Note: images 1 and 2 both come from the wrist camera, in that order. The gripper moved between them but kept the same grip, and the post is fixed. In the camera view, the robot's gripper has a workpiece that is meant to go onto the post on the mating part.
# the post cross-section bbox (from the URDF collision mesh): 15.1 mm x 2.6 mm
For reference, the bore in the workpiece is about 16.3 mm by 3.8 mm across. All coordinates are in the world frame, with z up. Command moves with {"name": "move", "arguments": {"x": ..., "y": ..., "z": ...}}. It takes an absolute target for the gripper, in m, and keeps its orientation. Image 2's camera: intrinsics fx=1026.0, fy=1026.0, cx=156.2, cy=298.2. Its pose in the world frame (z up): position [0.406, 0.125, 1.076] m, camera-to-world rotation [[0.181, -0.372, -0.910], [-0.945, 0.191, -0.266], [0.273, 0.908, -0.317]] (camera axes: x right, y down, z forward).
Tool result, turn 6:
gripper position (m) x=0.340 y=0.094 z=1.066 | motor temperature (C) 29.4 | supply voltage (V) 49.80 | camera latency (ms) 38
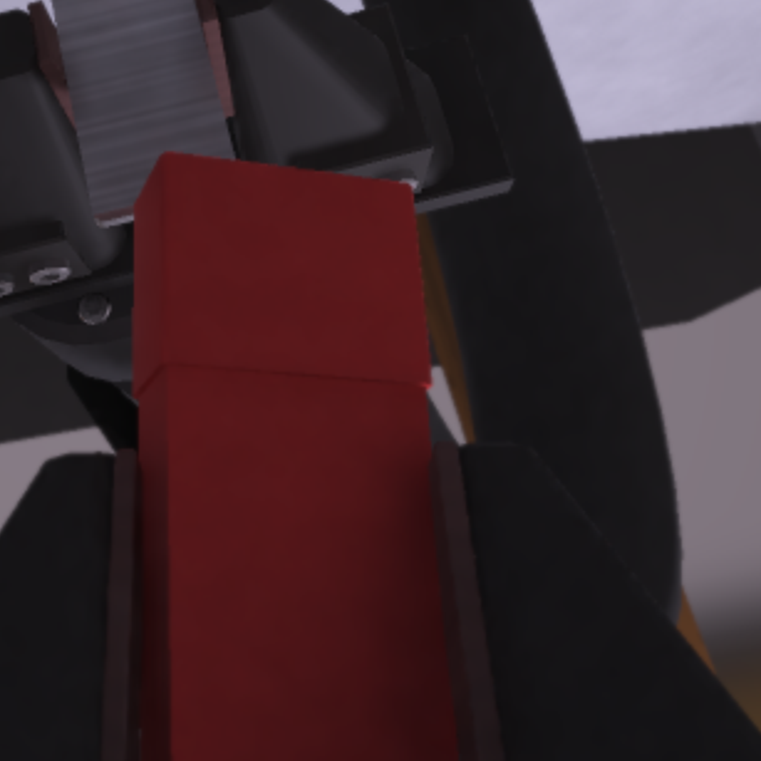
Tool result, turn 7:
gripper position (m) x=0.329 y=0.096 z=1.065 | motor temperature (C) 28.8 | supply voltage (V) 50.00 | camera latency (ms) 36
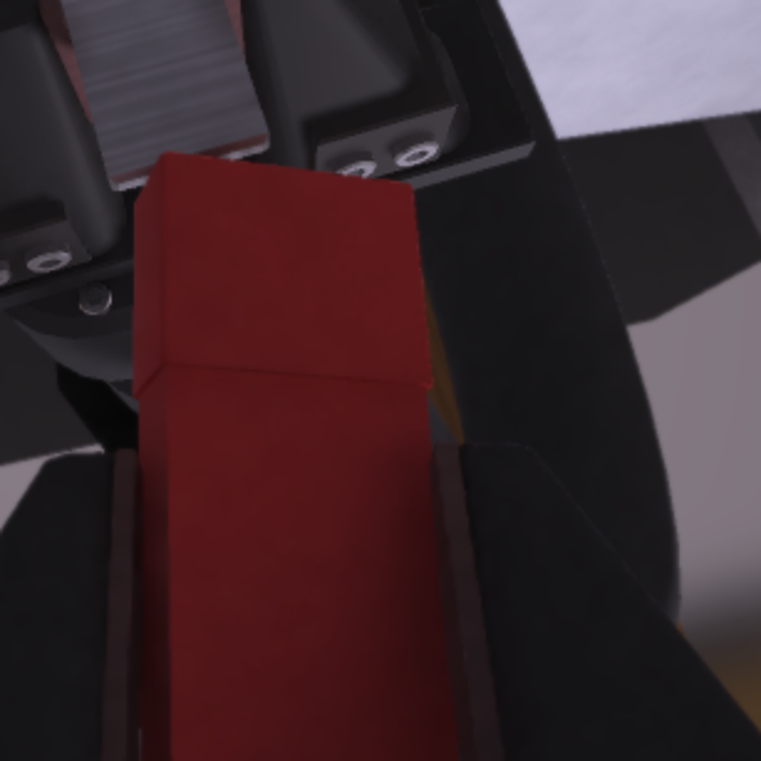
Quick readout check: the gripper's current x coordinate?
0.329 m
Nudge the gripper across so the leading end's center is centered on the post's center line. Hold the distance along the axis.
{"name": "move", "arguments": {"x": 0.327, "y": 0.102, "z": 1.065}}
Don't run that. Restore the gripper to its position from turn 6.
{"name": "move", "arguments": {"x": 0.340, "y": 0.094, "z": 1.066}}
